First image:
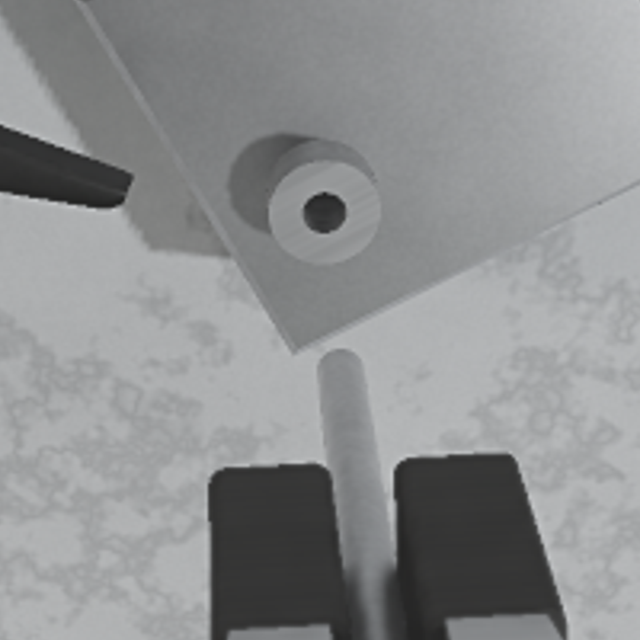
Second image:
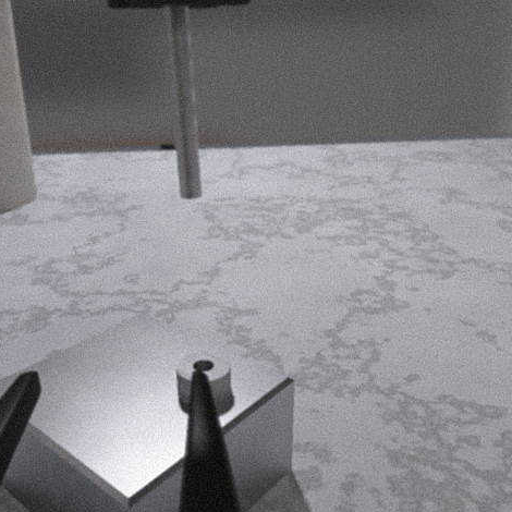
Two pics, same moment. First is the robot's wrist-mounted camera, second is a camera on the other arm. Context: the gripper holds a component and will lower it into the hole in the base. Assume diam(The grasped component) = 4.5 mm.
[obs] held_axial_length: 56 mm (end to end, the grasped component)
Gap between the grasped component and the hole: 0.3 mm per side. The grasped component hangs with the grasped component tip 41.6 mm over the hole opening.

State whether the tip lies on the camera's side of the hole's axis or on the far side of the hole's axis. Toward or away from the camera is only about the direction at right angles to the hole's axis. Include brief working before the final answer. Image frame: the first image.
The first image: tip at [340, 370], hole at [324, 213]
The second image: tip at [191, 195], hole at [203, 365]
Let g be the gap along the axis, d the offset away from the first image's camera, and s the offset to the right in the first image
s ≈ -0.9 mm
In the first image it looks 14.6 mm out along the axis: 0.39 g + 0.92 d + 0.01 s = 14.6
In the second image it looks 34.2 mm out along the axis: 0.84 g + 0.23 d + 0.49 s = 34.2
Solving: g = 41.7 mm, d = -1.8 mm
So: Camera's side
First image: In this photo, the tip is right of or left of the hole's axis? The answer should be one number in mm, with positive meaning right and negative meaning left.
-0.9
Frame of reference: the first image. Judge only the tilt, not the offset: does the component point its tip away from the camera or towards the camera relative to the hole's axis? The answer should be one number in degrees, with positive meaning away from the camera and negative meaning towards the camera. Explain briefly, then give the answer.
If it were straight, the component would be seen about 28° from end-on
It's seen about 25° from end-on
Its back end leans 28 - 25 = 3° towards the camera, so its tip points away from the camera
So: 3
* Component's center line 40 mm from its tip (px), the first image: [371, 605]
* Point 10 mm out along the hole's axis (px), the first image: [330, 248]
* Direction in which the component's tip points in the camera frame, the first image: [0.04, -0.38, 0.92]
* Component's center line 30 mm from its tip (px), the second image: [177, 38]
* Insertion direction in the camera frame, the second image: [0.01, 0.93, 0.38]
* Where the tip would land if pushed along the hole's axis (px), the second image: [198, 369]
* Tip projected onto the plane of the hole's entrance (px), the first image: [314, 201]
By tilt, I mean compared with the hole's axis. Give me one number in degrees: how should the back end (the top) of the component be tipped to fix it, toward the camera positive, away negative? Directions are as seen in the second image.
-2°
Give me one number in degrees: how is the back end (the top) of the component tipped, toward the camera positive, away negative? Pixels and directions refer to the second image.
+2°
